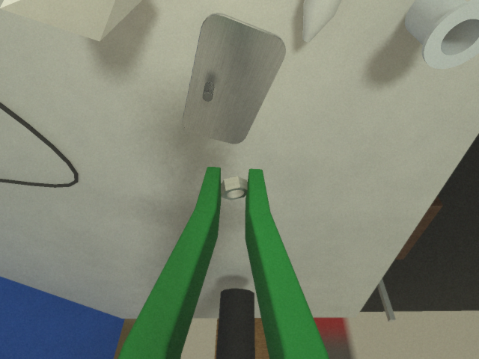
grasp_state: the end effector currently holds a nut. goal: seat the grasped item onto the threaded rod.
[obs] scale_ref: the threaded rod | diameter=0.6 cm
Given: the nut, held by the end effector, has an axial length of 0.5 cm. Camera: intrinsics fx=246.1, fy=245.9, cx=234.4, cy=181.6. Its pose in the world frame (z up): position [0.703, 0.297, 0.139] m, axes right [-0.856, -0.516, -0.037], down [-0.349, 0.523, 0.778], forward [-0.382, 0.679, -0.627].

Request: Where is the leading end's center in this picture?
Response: x=233, y=182

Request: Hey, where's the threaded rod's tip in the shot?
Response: x=207, y=97

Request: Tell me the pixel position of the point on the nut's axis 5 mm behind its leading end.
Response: x=235, y=193

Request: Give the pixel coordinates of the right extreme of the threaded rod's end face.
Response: x=212, y=98

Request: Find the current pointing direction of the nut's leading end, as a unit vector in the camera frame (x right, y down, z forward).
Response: [-0.17, -0.87, 0.46]

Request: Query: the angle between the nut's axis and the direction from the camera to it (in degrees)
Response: 62.4

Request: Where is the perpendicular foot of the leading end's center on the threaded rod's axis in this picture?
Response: x=190, y=184

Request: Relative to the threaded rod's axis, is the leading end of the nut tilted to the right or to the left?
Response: Left

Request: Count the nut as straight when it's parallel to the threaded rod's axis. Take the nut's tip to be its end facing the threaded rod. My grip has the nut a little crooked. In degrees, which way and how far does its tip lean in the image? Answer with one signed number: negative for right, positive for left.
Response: 13.4°

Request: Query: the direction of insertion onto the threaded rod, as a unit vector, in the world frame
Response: [0.00, 0.00, -1.00]

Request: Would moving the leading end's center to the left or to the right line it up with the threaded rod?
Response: Left

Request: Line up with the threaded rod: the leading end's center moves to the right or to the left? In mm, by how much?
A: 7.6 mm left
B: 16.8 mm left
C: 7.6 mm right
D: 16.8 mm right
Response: B

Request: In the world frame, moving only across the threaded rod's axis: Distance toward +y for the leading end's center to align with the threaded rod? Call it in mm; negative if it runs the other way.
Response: 10.6

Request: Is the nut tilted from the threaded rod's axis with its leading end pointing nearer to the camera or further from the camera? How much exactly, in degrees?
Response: 9.0 degrees nearer

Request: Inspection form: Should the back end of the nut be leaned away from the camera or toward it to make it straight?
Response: The back end should be leaned 9.0° toward the camera.

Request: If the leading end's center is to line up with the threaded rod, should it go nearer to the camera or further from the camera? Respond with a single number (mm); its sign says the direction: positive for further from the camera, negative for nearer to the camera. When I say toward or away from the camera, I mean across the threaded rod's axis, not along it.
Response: 4.5
